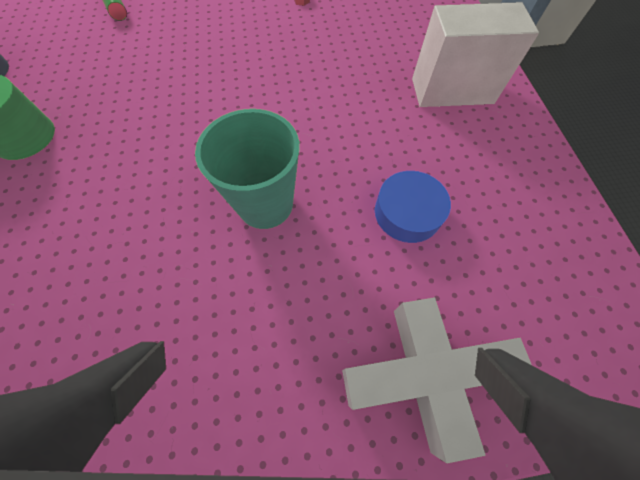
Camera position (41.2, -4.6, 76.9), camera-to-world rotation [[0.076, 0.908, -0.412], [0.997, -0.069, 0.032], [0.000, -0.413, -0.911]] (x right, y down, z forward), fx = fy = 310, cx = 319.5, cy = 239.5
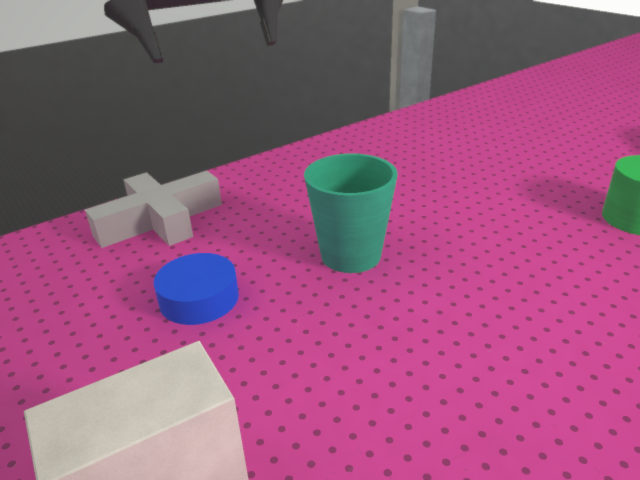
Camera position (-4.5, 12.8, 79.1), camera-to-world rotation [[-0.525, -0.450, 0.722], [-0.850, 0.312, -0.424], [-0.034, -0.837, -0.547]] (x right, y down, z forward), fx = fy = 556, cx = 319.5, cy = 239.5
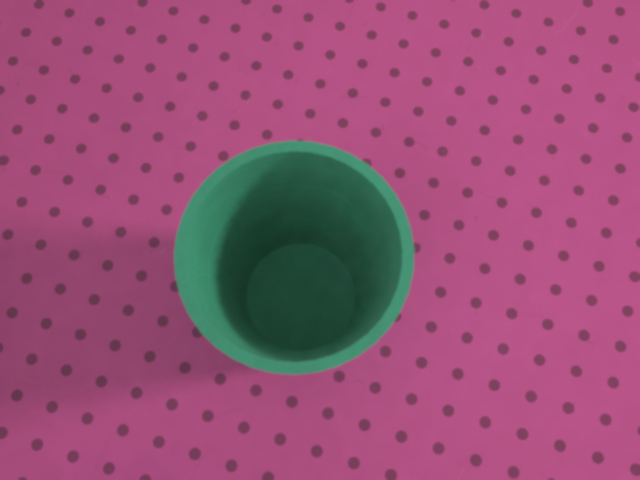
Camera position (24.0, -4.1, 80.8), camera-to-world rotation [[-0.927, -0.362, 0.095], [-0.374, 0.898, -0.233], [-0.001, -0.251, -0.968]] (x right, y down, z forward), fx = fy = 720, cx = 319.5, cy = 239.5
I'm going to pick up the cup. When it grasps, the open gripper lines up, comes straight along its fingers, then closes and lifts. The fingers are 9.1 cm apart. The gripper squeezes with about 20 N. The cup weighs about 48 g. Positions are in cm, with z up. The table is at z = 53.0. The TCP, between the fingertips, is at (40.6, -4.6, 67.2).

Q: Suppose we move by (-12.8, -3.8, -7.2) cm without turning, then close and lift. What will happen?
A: It's held firmly, and lifts cleanly.

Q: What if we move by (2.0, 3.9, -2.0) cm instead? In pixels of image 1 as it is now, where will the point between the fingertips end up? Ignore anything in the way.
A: (441, 416)

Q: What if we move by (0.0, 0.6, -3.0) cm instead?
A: (335, 362)

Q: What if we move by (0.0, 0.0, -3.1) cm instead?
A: (320, 363)

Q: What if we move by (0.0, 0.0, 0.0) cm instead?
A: (318, 358)
